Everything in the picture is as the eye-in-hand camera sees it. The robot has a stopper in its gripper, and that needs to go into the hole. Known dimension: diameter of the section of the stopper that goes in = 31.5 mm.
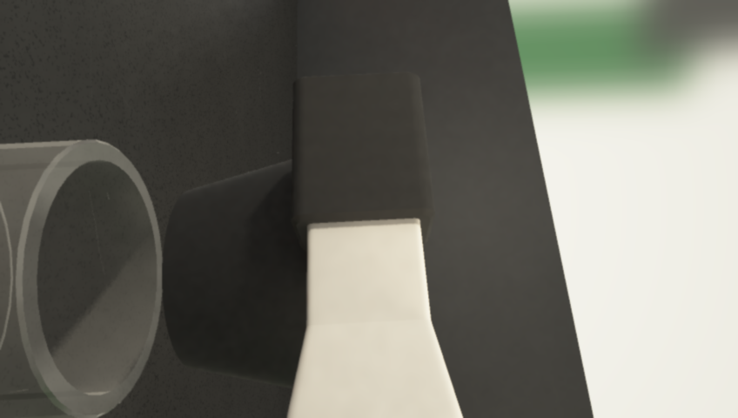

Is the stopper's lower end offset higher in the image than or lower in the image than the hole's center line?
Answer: Lower
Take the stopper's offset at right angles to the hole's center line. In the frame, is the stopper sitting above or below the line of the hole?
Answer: Below
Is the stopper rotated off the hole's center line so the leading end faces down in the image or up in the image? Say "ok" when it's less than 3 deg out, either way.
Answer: ok
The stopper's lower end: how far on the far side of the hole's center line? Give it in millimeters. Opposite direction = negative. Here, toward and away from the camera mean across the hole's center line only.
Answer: 0.3
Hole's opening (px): [110, 274]
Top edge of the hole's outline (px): [110, 162]
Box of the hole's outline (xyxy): [37, 160, 157, 395]
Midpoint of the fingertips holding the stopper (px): [361, 185]
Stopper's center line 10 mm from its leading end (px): [268, 273]
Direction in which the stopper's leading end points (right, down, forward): [-1.00, 0.05, -0.01]
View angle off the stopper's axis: 71 deg
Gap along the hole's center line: 11.9 mm
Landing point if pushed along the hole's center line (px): [111, 281]
